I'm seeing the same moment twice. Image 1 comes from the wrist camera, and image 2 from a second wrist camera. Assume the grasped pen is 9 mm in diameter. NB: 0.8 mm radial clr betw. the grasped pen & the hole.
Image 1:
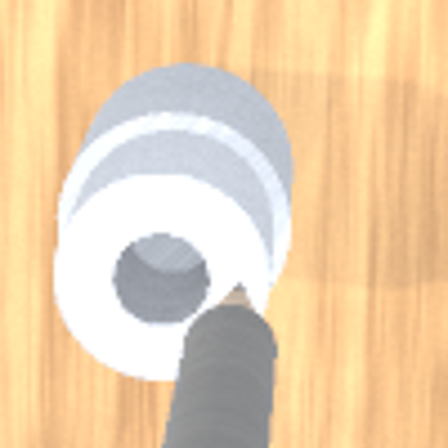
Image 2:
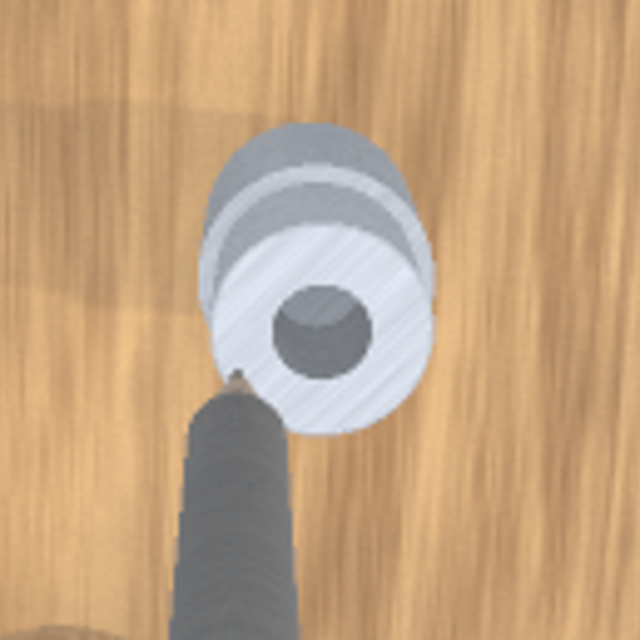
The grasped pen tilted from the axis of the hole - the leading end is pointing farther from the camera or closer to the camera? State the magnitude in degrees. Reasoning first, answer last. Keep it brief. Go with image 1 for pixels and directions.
If it were straight, the grasped pen would be seen about 17° from end-on
It's seen about 17° from end-on
Its rear end leans 17 - 17 = 0°
Answer: 0°
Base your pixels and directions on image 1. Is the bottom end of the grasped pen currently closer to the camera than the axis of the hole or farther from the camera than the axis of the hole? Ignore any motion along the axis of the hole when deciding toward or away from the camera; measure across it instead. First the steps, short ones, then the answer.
Image 1: leading end at (239,287), hole at (161,279)
Image 2: leading end at (237,373), hole at (322,332)
Let g be the gap along the axis, d the offset away from image 1's camera, and s the offset to the right in image 1
s ≈ 8.3 mm
In image 1 it looks -1.1 mm out along the axis: 0.3 g + 0.95 d - 0.06 s = -1.1
In image 2 it looks 3.3 mm out along the axis: 0.28 g - 0.92 d - 0.28 s = 3.3
Solving: g = 8.8 mm, d = -3.4 mm
Answer: closer
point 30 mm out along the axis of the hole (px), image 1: (139,371)
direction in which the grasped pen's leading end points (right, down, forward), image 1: [0.01, -0.27, 0.96]
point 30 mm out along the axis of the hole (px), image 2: (332,426)
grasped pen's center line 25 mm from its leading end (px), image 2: (236,458)
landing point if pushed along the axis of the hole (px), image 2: (238,349)
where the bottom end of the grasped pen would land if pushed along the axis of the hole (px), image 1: (241,263)
